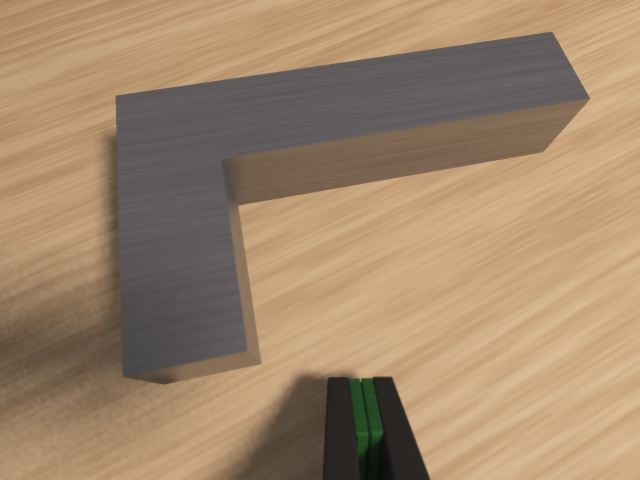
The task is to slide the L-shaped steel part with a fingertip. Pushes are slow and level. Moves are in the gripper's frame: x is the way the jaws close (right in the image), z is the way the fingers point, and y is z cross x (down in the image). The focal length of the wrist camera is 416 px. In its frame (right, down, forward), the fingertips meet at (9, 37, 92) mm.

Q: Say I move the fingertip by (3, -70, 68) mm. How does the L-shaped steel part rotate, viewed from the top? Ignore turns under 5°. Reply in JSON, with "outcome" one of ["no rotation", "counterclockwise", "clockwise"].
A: {"outcome": "counterclockwise"}
